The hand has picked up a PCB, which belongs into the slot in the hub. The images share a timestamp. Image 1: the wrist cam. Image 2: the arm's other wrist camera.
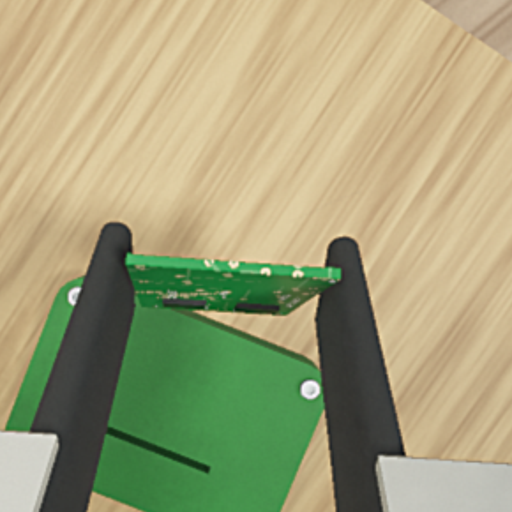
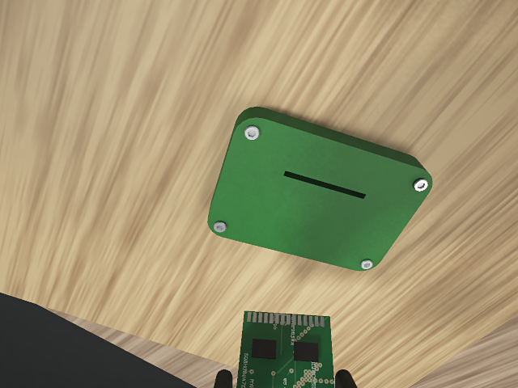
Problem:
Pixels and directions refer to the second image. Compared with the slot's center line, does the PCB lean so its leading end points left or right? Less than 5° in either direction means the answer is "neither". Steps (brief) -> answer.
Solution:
Leading end at (286,314)
20 mm back along its center line: (285,374)
If it were straight, that would be at (291,367)
The difference has a component of 7.8 px left
At about 3.13 px/mm, that's 7.8 / 3.13 = 2.5 mm
Its rear end leans asin(2.5 / 20) = 7° that way, so its leading end points right
Answer: right
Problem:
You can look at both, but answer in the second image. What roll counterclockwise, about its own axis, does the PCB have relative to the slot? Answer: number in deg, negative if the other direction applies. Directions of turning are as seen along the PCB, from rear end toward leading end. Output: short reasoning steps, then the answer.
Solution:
Across its leading end, its midline runs from (244,311) to (329,316)
Matched to the slot, that would run from (245,306) to (325,321)
So it's rolled about 18° counterclockwise
Answer: 18
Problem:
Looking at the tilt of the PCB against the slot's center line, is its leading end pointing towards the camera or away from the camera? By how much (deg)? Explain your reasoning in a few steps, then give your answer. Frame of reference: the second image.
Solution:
If it were straight, the PCB would be seen about 52° from end-on
It's seen about 68° from end-on
Its rear end leans 68 - 52 = 16° away from the camera, so its leading end points towards the camera
Answer: towards, 16°
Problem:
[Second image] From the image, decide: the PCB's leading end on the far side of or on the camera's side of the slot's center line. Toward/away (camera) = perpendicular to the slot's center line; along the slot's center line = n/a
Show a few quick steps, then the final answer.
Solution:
The second image: leading end at (286,314), slot at (325,185)
The first image: leading end at (214,308), slot at (153,448)
Let g be the gap along the axis, d the offset away from the second image's camera, and s the offset to the right in the second image
s ≈ -21.5 mm
In the second image it looks 40.5 mm out along the axis: 0.54 g + 0.83 d + 0.13 s = 40.5
In the first image it looks -30.8 mm out along the axis: 0.37 g - 0.83 d + 0.41 s = -30.8
Solving: g = 23.4 mm, d = 36.9 mm
Answer: far side
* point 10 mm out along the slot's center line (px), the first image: (147,463)
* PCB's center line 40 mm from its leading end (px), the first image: (231,273)
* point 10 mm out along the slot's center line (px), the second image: (330,200)
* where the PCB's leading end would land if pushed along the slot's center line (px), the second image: (282,267)
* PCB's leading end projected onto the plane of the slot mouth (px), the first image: (216,294)
